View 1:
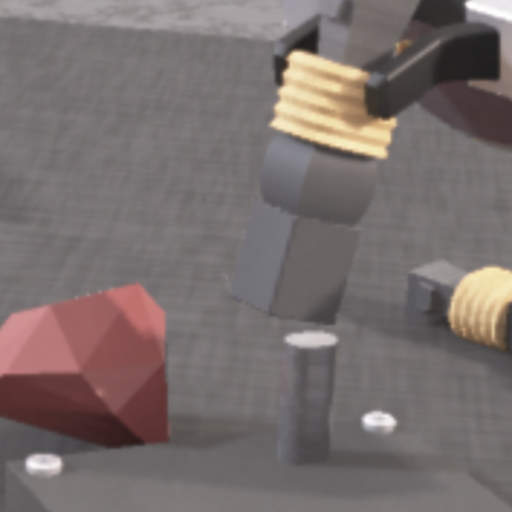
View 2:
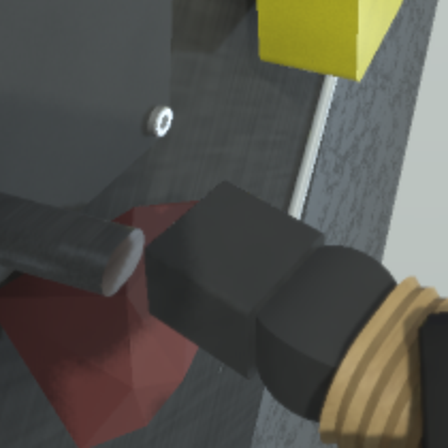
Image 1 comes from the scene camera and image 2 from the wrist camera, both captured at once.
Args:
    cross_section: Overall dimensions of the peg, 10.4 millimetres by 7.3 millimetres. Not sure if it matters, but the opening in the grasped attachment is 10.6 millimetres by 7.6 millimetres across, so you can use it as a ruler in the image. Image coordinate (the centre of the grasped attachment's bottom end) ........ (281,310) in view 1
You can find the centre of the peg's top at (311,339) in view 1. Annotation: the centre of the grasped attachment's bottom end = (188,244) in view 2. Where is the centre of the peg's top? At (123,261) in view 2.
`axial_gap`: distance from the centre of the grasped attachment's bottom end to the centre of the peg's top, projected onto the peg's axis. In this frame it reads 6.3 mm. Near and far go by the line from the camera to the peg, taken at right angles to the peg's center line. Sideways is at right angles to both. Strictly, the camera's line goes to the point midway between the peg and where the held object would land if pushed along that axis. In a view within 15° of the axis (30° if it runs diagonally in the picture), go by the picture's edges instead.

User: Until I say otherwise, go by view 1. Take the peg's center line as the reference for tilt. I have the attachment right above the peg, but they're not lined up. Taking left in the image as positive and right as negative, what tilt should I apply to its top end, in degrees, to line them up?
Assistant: 12°

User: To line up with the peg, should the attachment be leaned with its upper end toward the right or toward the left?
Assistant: Its upper end should be leaned toward the left.

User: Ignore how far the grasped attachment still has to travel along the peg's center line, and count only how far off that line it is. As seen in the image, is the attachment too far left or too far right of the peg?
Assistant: Too far left

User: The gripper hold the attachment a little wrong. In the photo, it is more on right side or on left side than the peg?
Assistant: Left side

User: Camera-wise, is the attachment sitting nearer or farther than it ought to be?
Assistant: nearer

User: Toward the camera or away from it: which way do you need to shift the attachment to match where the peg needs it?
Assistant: Away

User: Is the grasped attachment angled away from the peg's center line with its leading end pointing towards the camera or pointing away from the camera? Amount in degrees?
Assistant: Towards, 10°

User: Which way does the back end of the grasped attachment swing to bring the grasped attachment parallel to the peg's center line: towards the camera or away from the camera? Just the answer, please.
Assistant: Towards

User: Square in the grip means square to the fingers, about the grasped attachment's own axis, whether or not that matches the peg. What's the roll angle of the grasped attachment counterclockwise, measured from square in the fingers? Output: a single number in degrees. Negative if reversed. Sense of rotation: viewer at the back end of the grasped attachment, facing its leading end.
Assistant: -17

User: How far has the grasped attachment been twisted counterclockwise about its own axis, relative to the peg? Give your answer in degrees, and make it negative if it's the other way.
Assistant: 10
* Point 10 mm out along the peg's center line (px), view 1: (315,289)
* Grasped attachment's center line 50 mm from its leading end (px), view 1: (354,47)
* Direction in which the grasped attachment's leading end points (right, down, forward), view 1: [-0.28, 0.92, 0.26]
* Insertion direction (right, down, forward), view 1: [-0.09, 0.89, 0.45]
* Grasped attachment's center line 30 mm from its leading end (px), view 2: (355,345)
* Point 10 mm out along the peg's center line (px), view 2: (187,279)
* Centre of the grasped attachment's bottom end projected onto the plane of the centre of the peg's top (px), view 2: (149,234)
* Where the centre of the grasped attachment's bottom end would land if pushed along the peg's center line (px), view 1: (279,342)
